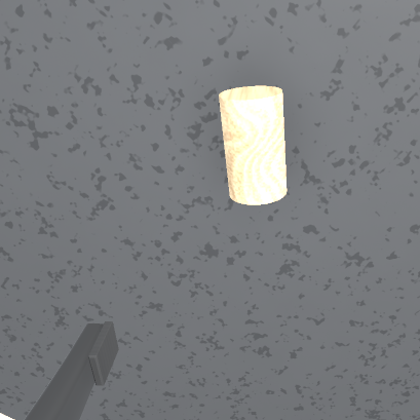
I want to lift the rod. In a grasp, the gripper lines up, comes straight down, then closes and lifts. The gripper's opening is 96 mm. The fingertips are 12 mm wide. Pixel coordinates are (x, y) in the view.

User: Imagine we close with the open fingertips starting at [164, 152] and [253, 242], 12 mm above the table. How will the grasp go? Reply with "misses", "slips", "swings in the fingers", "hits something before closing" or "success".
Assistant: misses
